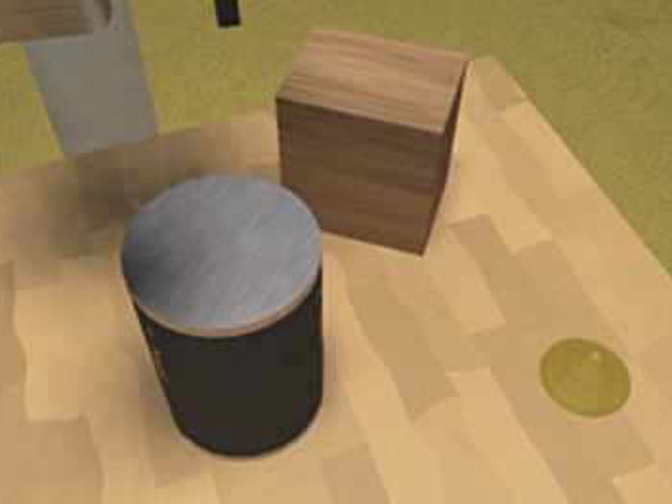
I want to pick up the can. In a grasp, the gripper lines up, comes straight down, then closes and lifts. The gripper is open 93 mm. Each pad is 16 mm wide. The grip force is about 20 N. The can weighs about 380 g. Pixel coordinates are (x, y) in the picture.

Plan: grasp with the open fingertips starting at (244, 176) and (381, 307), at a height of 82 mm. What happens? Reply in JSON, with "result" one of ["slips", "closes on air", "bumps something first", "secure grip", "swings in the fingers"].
{"result": "slips"}
